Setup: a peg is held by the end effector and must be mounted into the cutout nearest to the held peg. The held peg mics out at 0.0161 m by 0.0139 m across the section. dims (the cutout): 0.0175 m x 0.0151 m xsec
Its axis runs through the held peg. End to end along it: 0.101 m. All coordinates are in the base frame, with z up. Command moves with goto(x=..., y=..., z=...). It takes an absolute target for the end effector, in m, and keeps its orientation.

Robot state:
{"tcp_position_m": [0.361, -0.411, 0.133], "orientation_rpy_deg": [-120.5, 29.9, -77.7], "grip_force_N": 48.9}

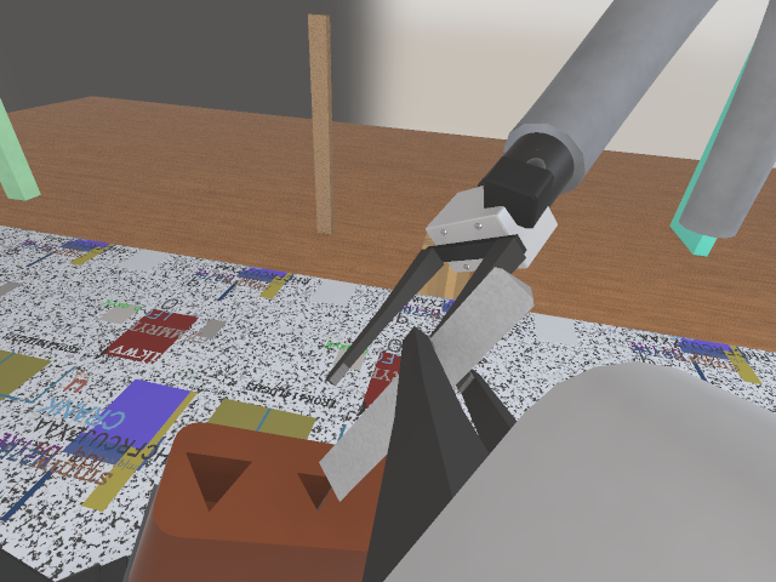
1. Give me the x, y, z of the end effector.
[0.361, -0.411, 0.133]
